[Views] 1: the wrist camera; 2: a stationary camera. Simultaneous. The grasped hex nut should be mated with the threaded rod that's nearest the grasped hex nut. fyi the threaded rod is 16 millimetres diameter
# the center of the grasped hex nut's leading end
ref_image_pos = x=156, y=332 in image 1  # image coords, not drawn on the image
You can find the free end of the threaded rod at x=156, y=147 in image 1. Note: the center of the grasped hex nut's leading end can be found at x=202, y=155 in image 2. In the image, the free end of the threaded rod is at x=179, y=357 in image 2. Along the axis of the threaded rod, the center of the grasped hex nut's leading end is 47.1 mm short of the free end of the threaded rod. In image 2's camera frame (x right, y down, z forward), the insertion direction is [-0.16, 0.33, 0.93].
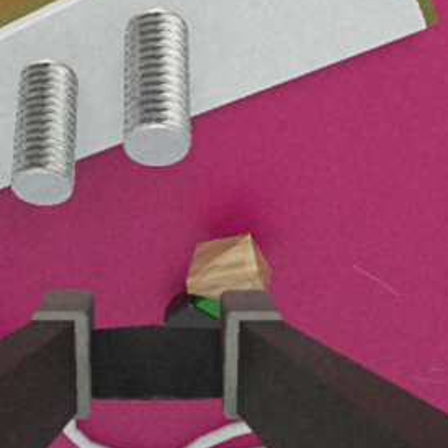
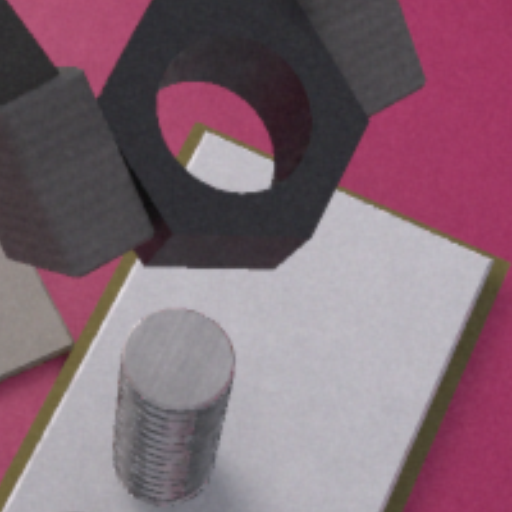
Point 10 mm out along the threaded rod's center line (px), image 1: x=157, y=184
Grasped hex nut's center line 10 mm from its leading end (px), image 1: x=157, y=381
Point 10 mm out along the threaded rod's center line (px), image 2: x=184, y=322
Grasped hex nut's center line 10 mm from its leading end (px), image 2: x=226, y=125
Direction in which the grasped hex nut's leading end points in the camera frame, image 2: [-0.33, 0.08, 0.94]
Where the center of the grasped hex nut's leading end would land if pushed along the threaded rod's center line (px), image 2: x=172, y=349
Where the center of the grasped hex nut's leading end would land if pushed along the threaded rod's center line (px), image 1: x=156, y=143
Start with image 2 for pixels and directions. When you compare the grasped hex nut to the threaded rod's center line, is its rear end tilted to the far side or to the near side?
Near side
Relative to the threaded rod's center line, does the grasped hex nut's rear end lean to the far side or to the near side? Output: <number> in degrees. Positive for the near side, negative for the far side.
12.8
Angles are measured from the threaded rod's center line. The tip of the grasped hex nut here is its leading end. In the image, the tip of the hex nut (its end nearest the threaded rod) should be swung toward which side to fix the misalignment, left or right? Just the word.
right
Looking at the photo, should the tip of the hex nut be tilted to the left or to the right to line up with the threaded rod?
To the right.
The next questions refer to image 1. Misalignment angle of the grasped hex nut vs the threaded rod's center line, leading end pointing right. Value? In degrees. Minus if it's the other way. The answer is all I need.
-0.1
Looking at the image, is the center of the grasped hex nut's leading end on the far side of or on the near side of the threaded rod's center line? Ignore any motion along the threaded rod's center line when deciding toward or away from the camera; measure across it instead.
Near side
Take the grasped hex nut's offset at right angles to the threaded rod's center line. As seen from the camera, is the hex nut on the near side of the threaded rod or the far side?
near
